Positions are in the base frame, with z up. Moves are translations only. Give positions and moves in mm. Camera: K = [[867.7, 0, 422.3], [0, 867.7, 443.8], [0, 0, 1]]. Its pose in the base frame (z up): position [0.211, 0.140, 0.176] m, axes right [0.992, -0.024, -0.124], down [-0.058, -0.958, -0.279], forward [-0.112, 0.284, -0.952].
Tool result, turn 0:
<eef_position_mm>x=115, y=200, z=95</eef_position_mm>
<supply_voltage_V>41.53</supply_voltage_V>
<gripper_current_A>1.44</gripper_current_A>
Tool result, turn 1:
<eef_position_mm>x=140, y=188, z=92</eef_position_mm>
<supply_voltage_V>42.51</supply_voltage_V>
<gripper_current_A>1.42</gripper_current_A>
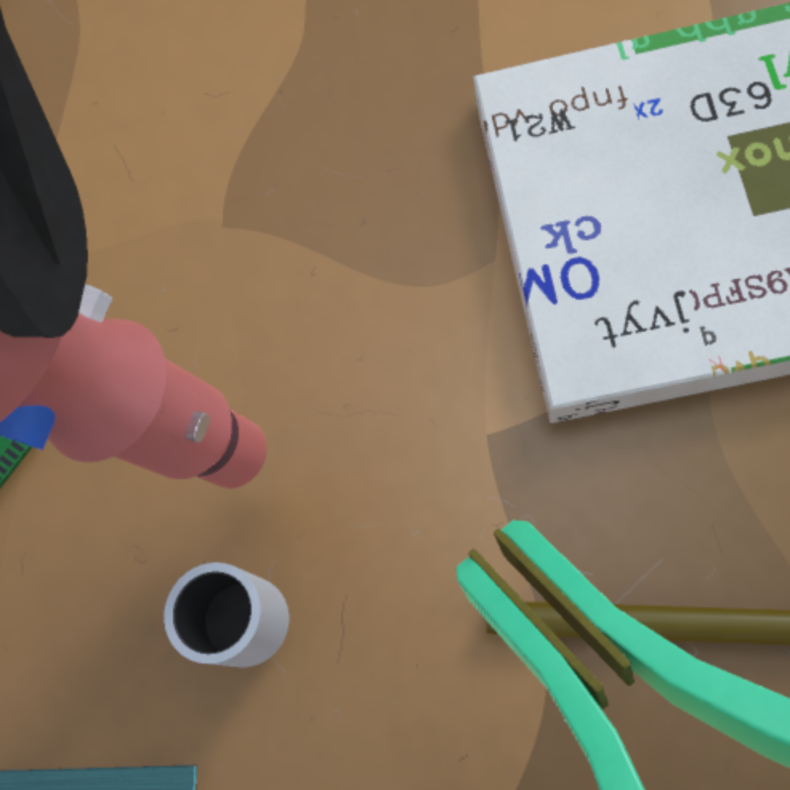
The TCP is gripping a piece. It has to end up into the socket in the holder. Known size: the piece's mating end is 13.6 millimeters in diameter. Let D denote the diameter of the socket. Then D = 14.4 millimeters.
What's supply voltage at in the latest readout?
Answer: 42.51 V
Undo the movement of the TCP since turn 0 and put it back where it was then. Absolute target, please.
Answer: x=115, y=200, z=95
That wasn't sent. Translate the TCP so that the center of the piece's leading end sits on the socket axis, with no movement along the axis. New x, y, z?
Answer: x=135, y=159, z=92
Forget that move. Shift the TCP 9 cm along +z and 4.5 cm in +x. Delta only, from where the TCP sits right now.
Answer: x=45, y=0, z=90
